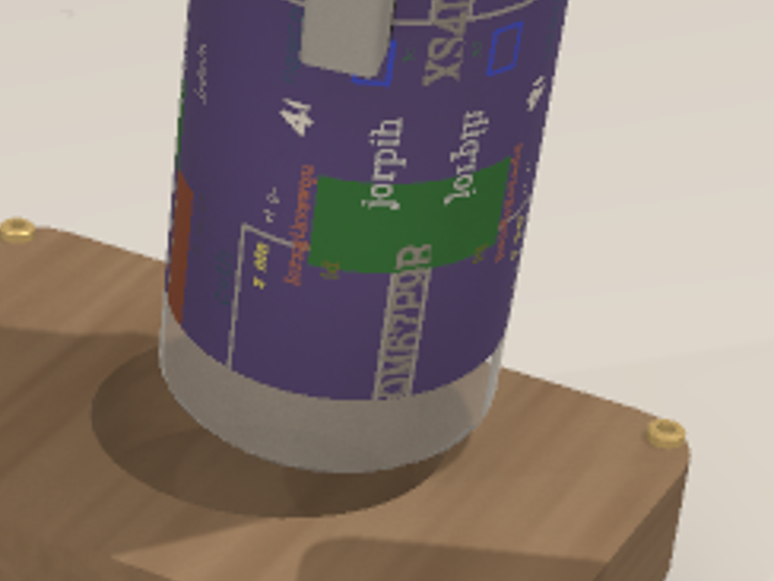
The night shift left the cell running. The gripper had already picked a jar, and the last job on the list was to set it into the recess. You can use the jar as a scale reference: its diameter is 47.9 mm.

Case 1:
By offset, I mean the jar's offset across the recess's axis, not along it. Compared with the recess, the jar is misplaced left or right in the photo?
Right
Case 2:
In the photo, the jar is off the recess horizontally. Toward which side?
The right side
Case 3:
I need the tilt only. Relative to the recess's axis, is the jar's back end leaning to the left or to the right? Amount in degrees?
1 deg right
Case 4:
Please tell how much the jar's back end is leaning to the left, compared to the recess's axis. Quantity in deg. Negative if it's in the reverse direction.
-1
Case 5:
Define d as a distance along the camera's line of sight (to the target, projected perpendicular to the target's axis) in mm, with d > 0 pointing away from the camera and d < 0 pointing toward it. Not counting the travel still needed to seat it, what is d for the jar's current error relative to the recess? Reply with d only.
5.7
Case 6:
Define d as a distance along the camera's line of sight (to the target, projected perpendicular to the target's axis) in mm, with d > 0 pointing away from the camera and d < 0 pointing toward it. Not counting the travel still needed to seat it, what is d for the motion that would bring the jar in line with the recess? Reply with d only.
-5.7
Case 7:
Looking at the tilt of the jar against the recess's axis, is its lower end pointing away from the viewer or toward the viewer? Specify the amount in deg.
8 deg away
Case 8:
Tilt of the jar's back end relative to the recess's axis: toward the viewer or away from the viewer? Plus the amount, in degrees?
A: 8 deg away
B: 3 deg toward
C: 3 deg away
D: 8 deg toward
D
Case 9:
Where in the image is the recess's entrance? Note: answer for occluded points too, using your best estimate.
[269, 421]
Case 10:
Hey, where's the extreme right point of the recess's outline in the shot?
[448, 437]
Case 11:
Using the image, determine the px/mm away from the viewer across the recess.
3.6
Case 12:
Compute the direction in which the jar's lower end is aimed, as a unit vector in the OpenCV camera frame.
[-0.06, 0.70, 0.71]
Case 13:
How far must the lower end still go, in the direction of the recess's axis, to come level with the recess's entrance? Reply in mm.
5.3 mm
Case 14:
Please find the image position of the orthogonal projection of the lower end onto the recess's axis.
[272, 388]
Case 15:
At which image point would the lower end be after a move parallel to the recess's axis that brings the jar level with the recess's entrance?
[323, 405]
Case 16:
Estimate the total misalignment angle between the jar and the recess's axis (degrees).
8
